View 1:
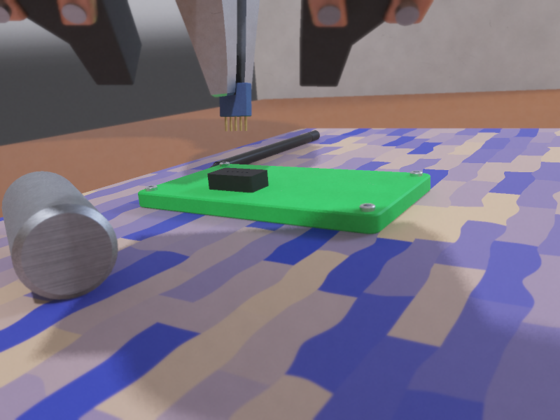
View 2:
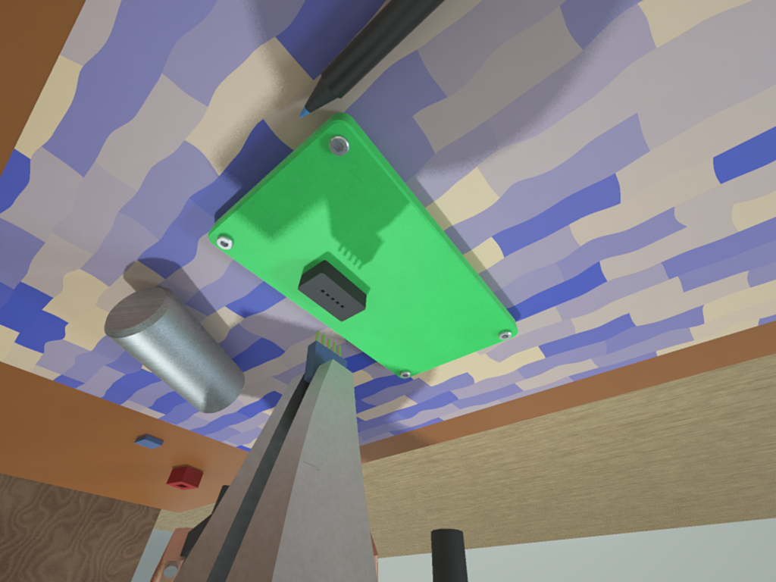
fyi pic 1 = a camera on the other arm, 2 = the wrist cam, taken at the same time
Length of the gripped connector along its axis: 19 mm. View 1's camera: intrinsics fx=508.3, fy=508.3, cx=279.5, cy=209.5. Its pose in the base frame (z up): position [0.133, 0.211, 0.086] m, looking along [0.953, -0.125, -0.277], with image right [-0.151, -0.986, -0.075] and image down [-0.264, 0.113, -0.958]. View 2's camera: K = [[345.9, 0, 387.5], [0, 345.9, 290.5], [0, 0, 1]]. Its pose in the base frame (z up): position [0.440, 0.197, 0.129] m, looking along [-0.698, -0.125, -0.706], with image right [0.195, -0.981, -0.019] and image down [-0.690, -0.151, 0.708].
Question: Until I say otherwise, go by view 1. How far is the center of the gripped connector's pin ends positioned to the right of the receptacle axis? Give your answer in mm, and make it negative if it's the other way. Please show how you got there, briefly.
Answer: Tip at (235, 131), receptacle at (237, 171)
Gap along the axis ≈ 17.3 mm
Pushed straight in, it lands at (240, 171)
Its miss has a component of 2.8 px right
Scale that way ≈ 2.36 px/mm
Offset = 2.8 / 2.36 = 1.2 mm
=> 1.2
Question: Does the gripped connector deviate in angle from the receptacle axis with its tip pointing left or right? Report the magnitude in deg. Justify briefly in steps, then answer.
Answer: Tip at (235, 131)
10 mm back along its center line: (235, 106)
If it were straight, that would be at (233, 106)
The difference has a component of 1.9 px right
At about 2.44 px/mm, that's 1.9 / 2.44 = 0.8 mm
Its back end leans asin(0.8 / 10) = 5° that way, so its tip points left
=> 5° left
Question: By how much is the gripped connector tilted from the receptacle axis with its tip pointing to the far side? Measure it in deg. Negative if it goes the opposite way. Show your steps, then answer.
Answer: If it were straight, the gripped connector would be seen about 83° from end-on
It's seen about 90° from end-on
Its back end leans 90 - 83 = 7° to the far side, so its tip points to the near side
=> -7
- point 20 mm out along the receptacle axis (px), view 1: (232, 124)
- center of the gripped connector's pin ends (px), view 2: (328, 339)
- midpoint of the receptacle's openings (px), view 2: (332, 299)
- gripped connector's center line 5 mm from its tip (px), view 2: (328, 350)
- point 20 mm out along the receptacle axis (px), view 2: (324, 343)
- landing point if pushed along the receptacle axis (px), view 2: (335, 300)
